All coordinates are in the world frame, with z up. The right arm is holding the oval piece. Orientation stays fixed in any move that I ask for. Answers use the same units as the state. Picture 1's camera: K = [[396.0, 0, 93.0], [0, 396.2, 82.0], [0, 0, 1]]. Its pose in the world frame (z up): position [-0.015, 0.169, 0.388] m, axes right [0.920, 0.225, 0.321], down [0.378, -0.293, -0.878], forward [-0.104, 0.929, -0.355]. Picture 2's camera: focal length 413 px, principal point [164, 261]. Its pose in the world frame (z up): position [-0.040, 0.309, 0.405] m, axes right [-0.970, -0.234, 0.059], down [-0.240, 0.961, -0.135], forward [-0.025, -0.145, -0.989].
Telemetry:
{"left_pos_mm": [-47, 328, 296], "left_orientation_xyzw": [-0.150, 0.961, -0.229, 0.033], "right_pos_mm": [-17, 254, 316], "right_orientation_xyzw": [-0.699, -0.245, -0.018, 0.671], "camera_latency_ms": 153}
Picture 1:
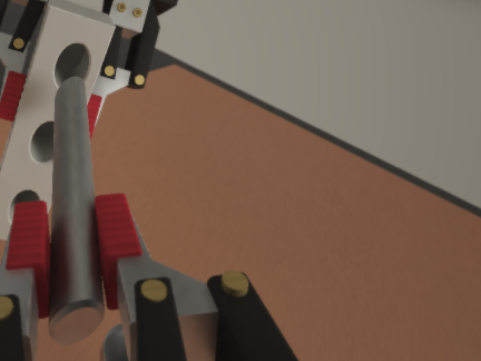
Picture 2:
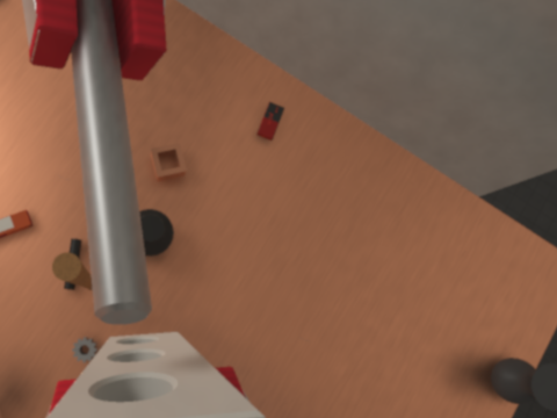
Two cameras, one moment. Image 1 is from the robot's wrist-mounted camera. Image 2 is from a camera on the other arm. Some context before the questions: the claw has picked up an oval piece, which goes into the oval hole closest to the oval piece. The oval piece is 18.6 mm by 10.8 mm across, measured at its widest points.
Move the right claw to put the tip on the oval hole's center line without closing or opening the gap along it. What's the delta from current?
[-1, 0, 7]
